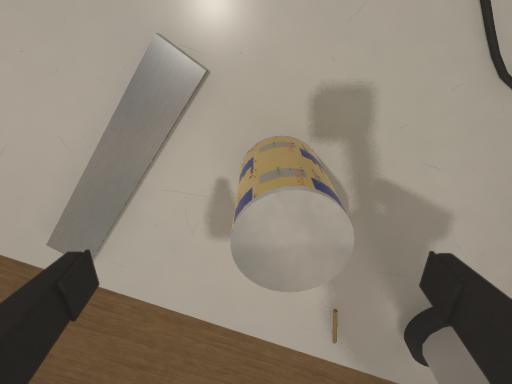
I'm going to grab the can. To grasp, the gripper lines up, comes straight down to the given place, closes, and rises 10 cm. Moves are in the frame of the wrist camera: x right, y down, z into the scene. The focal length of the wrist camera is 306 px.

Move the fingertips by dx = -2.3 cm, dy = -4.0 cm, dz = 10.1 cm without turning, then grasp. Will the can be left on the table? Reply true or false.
true

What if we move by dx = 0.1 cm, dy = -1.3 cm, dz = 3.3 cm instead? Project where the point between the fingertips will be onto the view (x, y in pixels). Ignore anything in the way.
(259, 217)

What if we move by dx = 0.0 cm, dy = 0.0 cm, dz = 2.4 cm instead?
(258, 253)

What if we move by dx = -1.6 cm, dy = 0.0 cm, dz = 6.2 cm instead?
(226, 238)

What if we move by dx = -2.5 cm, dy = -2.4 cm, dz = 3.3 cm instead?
(200, 192)
